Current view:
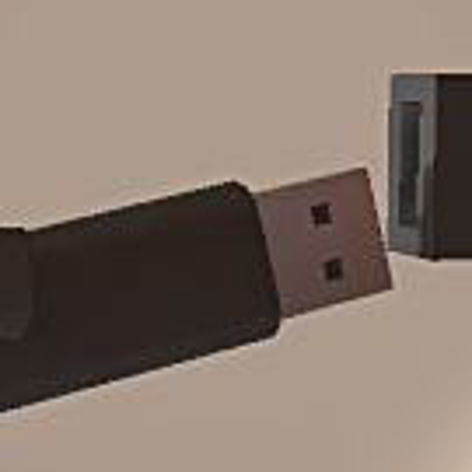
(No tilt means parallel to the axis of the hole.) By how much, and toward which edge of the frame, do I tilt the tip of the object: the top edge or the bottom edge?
12° toward the bottom edge
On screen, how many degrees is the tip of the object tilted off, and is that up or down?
12°, up
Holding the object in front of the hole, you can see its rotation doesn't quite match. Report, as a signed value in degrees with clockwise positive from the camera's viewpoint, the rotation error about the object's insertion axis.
-5 degrees
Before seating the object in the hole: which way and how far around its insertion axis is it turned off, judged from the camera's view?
counterclockwise 5°
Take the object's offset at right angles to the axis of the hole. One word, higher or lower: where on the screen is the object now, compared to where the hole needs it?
lower
